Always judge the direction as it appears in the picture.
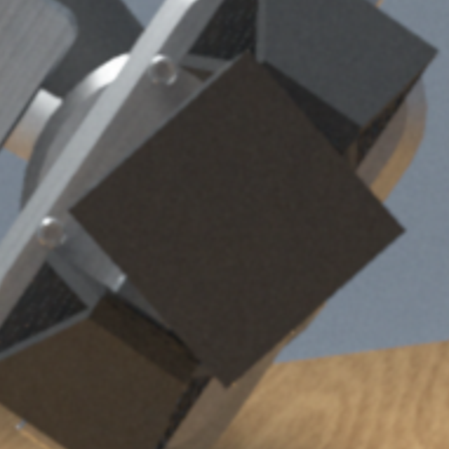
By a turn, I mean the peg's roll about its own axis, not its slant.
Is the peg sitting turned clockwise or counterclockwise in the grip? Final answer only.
clockwise
